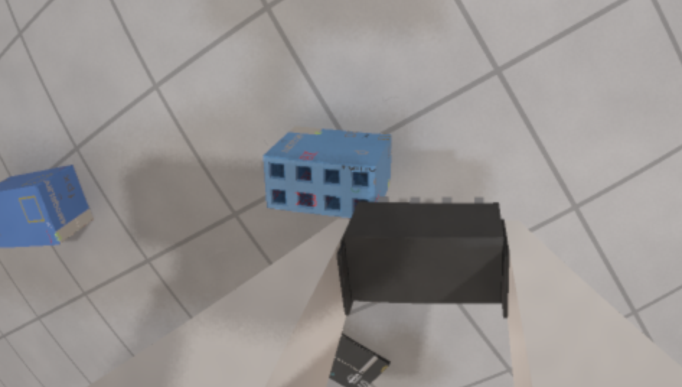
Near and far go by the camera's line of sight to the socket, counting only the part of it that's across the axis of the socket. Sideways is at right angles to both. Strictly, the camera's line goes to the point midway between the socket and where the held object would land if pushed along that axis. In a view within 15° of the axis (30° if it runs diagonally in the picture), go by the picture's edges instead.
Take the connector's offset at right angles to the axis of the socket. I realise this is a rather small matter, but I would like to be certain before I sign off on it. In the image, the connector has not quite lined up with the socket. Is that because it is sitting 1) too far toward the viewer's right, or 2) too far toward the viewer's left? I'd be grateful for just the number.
1
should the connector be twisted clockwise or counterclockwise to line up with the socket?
clockwise
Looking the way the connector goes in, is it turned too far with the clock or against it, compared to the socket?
Against it
